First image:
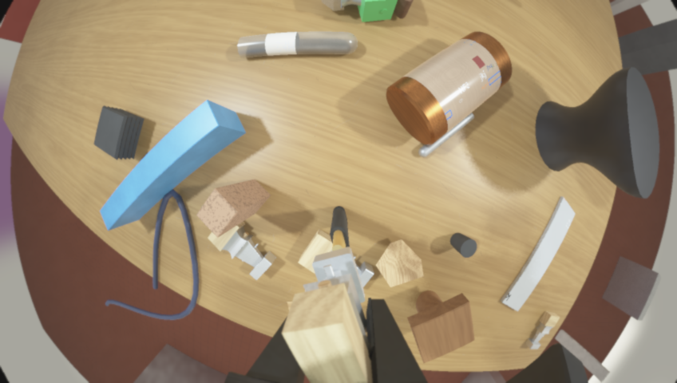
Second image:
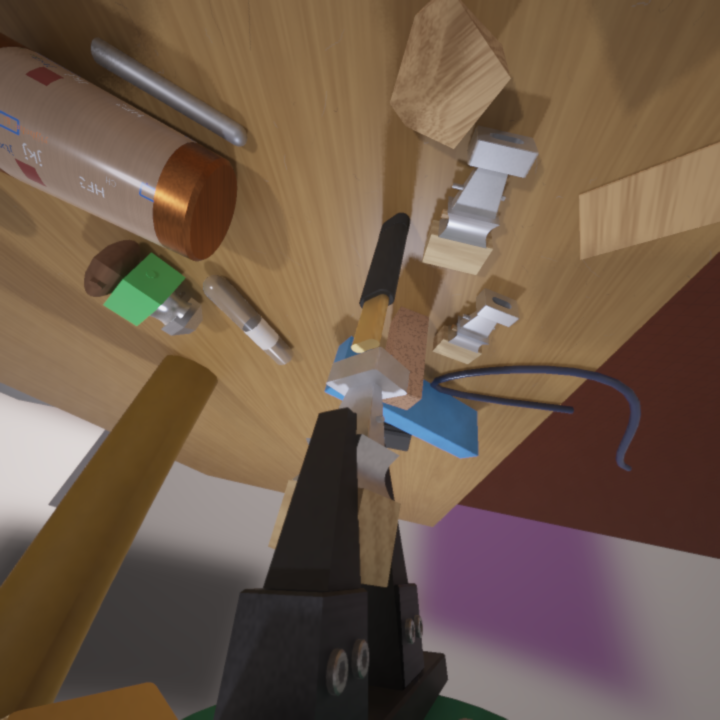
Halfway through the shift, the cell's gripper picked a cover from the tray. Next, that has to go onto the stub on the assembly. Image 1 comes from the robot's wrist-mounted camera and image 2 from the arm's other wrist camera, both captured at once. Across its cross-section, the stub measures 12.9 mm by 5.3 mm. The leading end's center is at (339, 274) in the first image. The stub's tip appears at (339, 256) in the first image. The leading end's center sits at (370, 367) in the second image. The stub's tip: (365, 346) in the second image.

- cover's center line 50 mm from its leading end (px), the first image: (335, 350)
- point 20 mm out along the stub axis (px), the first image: (339, 275)
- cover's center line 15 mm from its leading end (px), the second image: (360, 404)
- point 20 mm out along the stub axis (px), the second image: (354, 390)
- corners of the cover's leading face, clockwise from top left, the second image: (331, 363), (381, 345), (411, 371), (361, 384)
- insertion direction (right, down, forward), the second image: [0.21, -0.80, 0.56]
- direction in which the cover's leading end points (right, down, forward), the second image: [0.23, -0.82, 0.53]
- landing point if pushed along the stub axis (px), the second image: (375, 344)
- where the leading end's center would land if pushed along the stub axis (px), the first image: (339, 264)
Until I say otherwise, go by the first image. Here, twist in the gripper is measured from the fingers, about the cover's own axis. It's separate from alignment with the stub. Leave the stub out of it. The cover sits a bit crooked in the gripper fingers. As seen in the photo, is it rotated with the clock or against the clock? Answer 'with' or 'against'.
against
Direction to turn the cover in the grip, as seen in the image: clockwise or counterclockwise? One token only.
clockwise
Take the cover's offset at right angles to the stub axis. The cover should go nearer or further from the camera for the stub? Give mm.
Nearer, 4.5 mm.
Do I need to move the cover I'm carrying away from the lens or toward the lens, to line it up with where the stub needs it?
I need to move it toward the lens.
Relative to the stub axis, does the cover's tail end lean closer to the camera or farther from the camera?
closer
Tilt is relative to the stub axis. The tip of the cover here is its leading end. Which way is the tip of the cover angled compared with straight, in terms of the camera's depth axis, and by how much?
Away from the camera, 2°
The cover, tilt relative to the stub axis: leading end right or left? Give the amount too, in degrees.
right, 1 degree
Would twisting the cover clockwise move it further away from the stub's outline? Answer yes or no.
No
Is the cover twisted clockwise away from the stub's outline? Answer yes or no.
No
